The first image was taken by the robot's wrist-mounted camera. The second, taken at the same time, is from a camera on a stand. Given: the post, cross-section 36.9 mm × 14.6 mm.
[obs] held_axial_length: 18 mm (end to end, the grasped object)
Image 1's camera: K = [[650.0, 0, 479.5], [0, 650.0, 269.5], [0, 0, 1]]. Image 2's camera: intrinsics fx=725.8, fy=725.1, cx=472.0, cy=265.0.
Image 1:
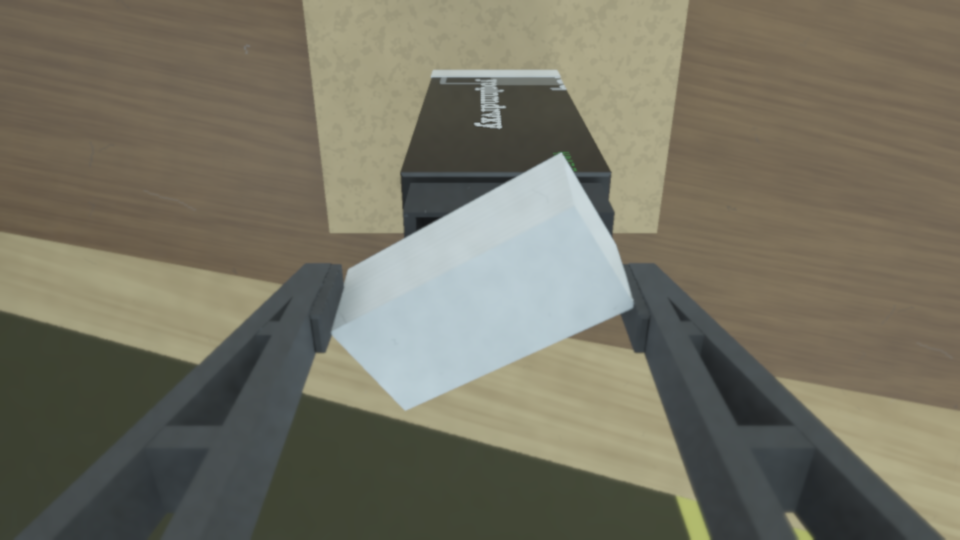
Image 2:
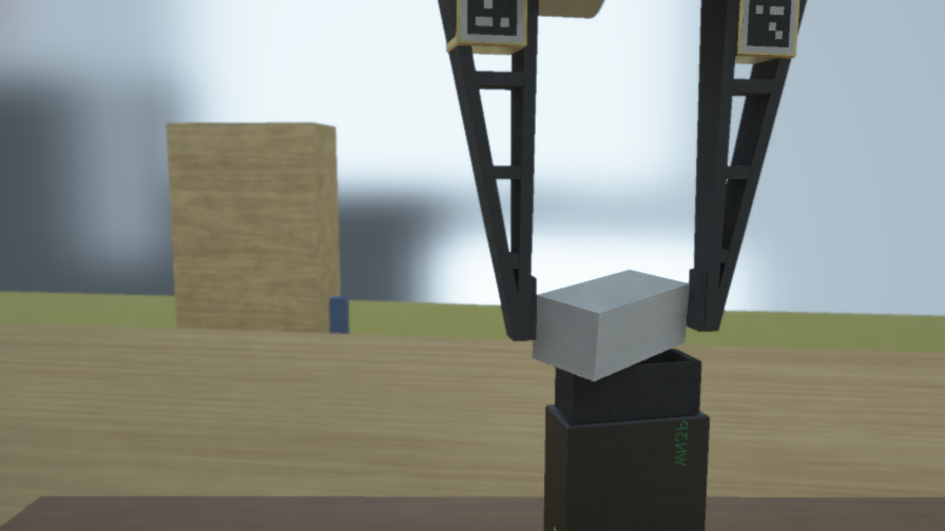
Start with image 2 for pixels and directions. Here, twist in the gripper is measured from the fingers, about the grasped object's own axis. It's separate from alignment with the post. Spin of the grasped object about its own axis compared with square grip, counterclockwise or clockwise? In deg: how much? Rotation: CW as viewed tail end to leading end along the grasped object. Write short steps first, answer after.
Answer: Across its leading end, its midline runs from [581, 340] to [642, 361]
Square in the fingers, that would run from [597, 338] to [626, 364]
So it's rolled about 32° counterclockwise
Answer: 32 deg counterclockwise
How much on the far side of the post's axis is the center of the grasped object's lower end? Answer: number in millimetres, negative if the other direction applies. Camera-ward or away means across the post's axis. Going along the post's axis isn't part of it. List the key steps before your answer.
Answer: Image 2: leading end at [611, 350], post at [627, 358]
Image 1: leading end at [480, 256], post at [508, 250]
Let g be the gap along the axis, d the offset away from image 2's camera, and s the offset to the right in image 2
s ≈ -4.5 mm
In image 2 it looks 1.8 mm out along the axis: 0.97 g + 0.25 d = 1.8
In image 1 it looks 0.7 mm out along the axis: 0.44 g - 0.78 d + 0.45 s = 0.7
Solving: g = 2.4 mm, d = -2.1 mm
Answer: -2.1
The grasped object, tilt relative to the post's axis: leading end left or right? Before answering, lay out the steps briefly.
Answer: Leading end at [611, 350]
10 mm back along its center line: [613, 316]
If it were straight, that would be at [612, 314]
The difference has a component of 1.8 px right
At about 3.75 px/mm, that's 1.8 / 3.75 = 0.5 mm
Its tail end leans asin(0.5 / 10) = 3° that way, so its leading end points left
Answer: Left
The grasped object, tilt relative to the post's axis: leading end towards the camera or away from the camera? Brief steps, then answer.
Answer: Leading end at [611, 350]
10 mm back along its center line: [613, 316]
If it were straight, that would be at [612, 314]
The difference has a component of 0.8 px towards the camera
At about 0.73 px/mm, that's 0.8 / 0.73 = 1.1 mm
Its tail end leans asin(1.1 / 10) = 6° that way, so its leading end points away from the camera
Answer: Away
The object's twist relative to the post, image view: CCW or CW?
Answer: CCW
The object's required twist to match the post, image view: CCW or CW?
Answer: CW
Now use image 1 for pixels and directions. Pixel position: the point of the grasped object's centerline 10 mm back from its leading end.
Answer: [480, 290]
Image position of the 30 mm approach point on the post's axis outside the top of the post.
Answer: [516, 345]
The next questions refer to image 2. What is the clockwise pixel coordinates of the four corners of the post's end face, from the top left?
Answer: [555, 355], [675, 348], [702, 361], [573, 369]
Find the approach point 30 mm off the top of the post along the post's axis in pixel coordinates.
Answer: [630, 250]
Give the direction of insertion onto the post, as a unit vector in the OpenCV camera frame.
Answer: [0.00, 0.99, 0.13]
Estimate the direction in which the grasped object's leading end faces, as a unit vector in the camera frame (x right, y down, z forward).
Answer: [-0.03, 0.97, 0.25]
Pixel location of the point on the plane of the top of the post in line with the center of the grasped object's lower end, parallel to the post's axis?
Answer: [610, 359]
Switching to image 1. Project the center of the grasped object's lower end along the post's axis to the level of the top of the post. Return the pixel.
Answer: [480, 250]
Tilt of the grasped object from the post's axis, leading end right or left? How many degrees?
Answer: 0 deg
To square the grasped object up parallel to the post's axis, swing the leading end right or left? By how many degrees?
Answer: 0 deg
